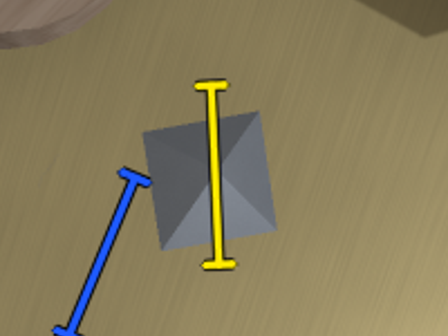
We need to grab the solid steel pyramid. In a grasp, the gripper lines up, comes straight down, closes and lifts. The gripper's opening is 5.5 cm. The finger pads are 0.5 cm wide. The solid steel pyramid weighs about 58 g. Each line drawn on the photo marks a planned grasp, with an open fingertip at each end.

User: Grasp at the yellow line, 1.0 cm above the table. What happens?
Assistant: It slips out of the fingers as they lift.
